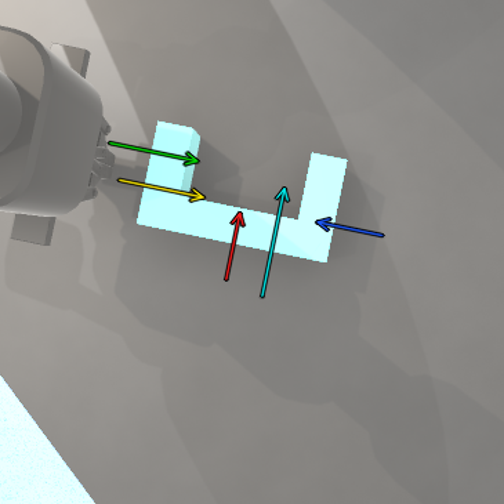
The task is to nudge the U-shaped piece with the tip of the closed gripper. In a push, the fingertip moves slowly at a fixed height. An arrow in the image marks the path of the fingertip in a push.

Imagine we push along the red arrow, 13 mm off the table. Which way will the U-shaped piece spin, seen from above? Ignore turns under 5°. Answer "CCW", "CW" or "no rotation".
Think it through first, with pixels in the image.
The push goes from (226, 279) to (239, 213).
In the image, it goes mostly up.
The center of mass is at (241, 205).
The push's line passes through the center of mass.
Pushing up, through the center of mass, slides it with almost no turn.
Answer: no rotation
